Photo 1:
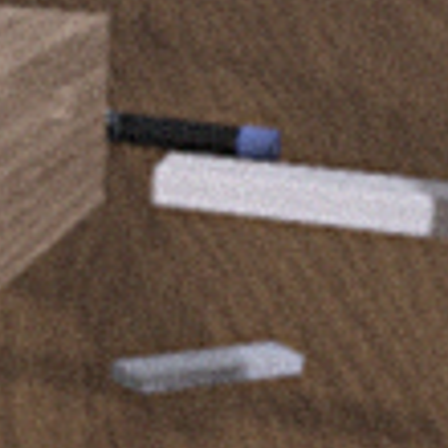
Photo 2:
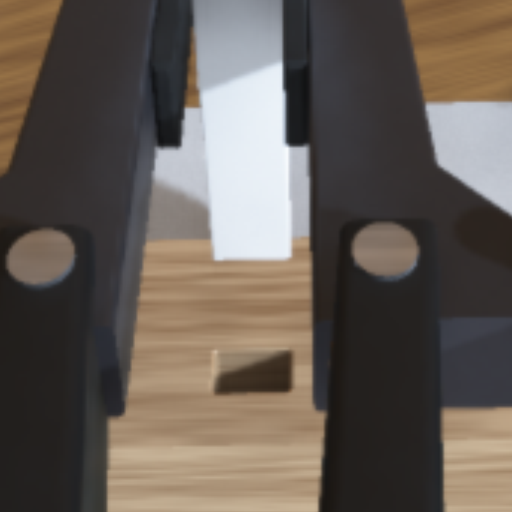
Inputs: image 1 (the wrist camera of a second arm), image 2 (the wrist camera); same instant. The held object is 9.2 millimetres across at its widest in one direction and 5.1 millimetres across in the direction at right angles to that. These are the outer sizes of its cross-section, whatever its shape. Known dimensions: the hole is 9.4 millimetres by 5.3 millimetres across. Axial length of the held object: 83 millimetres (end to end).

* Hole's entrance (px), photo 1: [61, 106]
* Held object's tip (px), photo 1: [160, 177]
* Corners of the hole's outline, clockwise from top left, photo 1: [52, 93], [71, 81], [70, 118], [51, 131]
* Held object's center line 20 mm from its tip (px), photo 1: [317, 195]
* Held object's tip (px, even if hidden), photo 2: [252, 243]
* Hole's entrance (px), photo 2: [252, 370]
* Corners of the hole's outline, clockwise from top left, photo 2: [214, 351], [290, 349], [290, 390], [212, 392]
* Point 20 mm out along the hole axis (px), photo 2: [246, 273]
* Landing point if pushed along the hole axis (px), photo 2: [255, 308]
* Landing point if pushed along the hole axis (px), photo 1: [59, 166]
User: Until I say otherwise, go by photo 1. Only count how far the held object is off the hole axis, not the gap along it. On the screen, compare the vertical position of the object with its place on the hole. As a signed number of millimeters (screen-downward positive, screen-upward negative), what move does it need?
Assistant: -8.2 mm
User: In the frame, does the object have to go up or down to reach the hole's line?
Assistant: It has to go up in the frame.
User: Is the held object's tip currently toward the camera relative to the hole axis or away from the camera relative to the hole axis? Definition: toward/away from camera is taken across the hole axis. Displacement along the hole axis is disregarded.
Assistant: Away
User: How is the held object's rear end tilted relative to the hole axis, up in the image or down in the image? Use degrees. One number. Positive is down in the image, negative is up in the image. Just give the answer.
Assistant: 0
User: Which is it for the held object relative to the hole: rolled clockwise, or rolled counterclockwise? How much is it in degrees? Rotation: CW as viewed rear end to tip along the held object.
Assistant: 0 degrees
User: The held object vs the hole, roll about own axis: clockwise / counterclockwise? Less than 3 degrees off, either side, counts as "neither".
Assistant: neither
